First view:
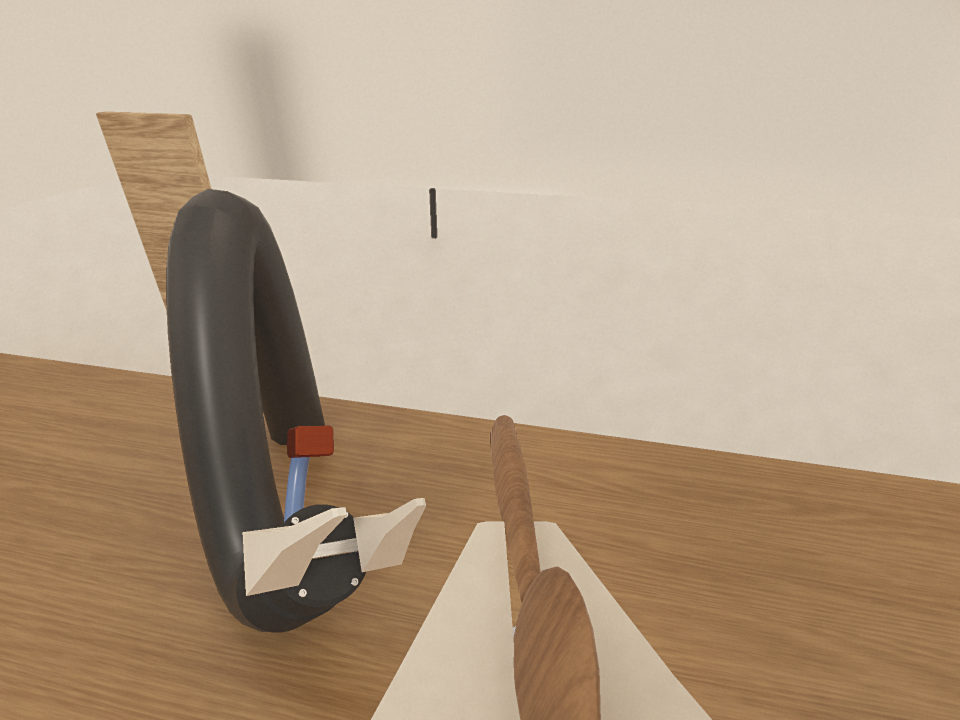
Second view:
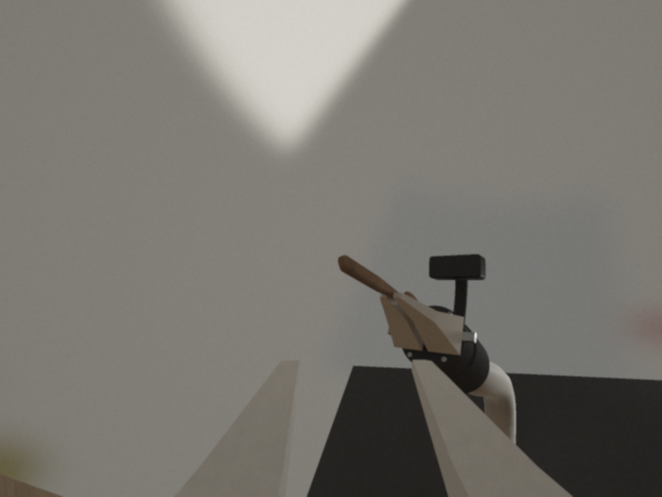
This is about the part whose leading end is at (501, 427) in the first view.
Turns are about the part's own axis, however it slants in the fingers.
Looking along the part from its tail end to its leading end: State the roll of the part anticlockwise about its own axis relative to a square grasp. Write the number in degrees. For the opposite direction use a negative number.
-21

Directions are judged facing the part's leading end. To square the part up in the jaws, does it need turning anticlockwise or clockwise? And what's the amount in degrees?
Clockwise, 21°
